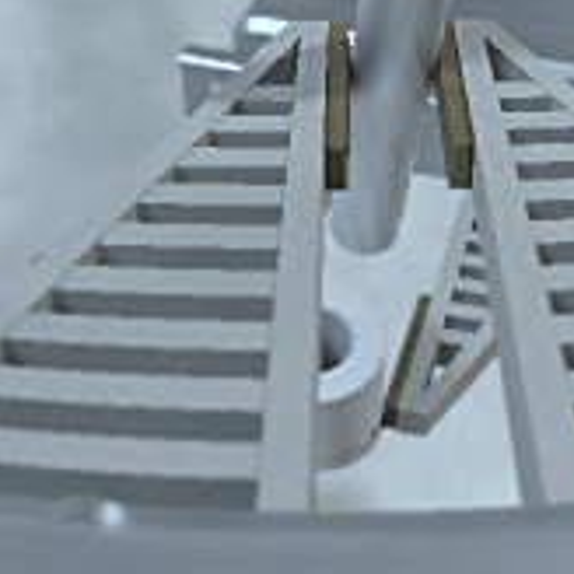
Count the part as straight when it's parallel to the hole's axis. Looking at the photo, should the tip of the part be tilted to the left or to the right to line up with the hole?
To the right.
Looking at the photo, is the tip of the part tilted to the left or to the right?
To the left.
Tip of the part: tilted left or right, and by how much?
Left by 5°
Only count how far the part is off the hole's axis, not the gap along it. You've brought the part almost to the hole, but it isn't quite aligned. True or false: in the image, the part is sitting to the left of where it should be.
False
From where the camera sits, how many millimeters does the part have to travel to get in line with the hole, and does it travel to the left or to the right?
7.6 mm, to the left
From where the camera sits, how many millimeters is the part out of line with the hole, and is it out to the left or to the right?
7.6 mm, to the right
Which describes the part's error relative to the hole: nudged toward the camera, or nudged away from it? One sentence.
It's nudged away from the camera.
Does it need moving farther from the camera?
No.
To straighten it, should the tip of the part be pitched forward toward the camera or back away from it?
The tip should be pitched forward toward the camera.
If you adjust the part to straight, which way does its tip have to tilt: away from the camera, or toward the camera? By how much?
Toward the camera, 5 degrees
